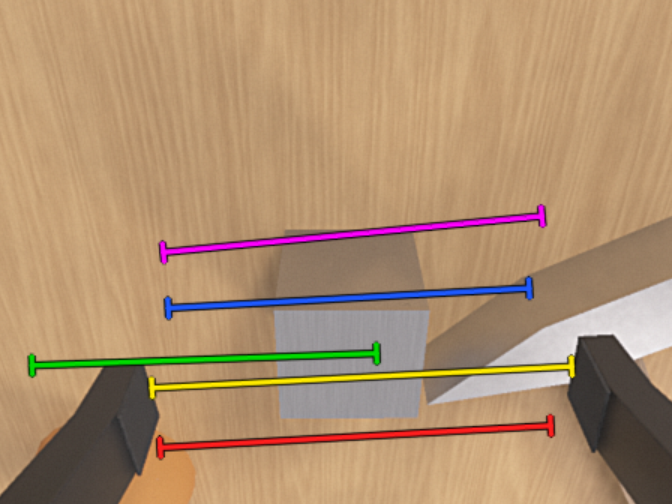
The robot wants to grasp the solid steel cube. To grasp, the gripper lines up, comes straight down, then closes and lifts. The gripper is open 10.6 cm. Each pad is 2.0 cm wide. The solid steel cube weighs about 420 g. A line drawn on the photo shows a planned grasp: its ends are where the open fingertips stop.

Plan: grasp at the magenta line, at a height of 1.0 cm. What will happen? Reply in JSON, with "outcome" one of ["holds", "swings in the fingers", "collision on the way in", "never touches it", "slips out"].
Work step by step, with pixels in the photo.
Open fingertips: (163, 252) and (541, 216)
Way in: clear.
The fingers overlap it by 2.8 cm from their tips.
Width at the pads: 3.8 cm
Once gripped, the pads press on it head-on.
Weight: about 420 g
Center of mass: (349, 320), 1.8 cm horizontally from the middle of where it's gripped
The pads can hold that.
Answer: {"outcome": "holds"}
